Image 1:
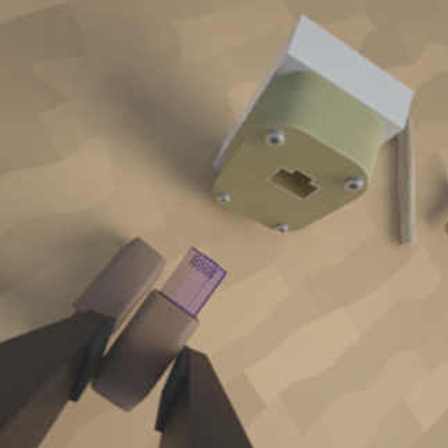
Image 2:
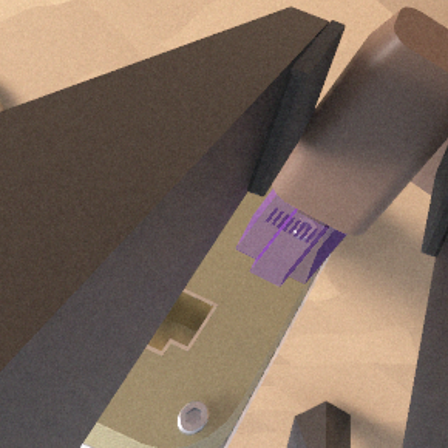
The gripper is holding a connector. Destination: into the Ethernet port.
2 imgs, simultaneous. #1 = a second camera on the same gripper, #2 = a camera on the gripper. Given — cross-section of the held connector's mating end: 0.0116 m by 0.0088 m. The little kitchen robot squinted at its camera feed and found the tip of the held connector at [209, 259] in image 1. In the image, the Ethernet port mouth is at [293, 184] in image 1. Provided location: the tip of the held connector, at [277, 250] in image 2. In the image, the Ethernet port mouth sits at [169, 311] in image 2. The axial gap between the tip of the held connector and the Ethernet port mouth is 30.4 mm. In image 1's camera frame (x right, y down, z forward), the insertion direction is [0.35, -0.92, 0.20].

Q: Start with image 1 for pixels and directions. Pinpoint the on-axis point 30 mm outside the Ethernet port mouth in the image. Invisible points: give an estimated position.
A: [261, 277]
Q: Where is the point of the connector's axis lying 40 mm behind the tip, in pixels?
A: [124, 378]
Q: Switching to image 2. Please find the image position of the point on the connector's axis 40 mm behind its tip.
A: [417, 74]
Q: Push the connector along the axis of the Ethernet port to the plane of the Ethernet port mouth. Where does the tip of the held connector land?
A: [255, 326]
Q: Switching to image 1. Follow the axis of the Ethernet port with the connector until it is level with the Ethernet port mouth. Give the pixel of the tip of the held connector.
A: [244, 166]
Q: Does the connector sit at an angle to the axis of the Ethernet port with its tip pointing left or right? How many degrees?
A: right, 16°
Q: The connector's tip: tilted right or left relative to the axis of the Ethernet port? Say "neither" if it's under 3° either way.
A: right
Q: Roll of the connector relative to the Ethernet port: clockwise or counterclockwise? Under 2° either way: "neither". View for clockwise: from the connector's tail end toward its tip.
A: counterclockwise
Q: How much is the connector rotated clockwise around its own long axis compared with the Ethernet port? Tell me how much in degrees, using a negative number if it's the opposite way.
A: -6
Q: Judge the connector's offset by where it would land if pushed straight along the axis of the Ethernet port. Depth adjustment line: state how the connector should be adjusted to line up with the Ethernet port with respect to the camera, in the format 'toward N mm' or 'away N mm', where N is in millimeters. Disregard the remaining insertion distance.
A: away 1 mm
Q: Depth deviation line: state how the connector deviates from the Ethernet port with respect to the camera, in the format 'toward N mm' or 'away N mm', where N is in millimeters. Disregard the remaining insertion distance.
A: toward 1 mm
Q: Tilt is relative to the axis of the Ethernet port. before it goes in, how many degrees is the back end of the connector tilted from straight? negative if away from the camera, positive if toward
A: -12°
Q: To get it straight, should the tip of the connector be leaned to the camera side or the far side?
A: Lean it 12° to the far side.
